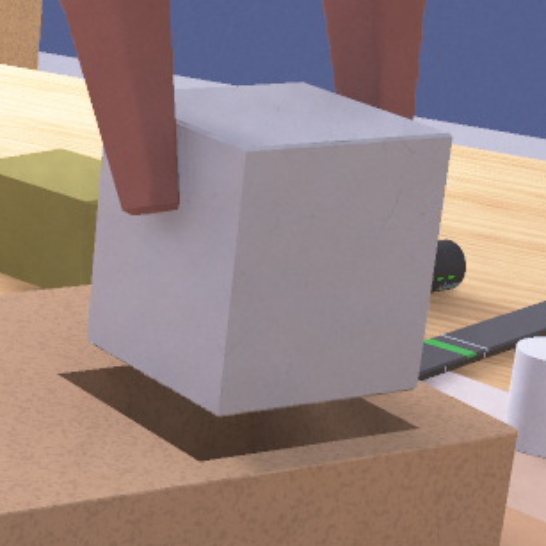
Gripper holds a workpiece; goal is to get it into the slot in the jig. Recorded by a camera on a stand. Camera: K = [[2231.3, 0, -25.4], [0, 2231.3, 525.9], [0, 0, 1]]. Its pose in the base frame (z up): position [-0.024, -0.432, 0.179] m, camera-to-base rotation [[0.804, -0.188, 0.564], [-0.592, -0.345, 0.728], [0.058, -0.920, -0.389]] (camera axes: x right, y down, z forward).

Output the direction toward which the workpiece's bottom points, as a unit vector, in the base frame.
[0.00, 0.00, -1.00]
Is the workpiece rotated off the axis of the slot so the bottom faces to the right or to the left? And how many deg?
0°
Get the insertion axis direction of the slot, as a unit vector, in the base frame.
[0.00, 0.00, -1.00]
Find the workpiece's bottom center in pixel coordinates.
(248, 366)
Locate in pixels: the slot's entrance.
(234, 400)
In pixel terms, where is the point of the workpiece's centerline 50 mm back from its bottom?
(276, 114)
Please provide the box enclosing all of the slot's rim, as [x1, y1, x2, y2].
[57, 347, 419, 461]
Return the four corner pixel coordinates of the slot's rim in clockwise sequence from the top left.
(57, 373), (265, 347), (419, 428), (199, 461)
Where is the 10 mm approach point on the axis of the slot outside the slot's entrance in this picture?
(240, 352)
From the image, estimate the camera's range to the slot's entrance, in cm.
44.6 cm
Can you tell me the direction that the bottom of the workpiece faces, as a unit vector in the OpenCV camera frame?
[-0.06, 0.92, 0.39]
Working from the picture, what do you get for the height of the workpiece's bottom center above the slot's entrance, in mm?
7.3 mm
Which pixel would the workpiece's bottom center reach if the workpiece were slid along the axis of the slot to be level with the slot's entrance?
(244, 401)
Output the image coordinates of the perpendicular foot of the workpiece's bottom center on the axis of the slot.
(238, 365)
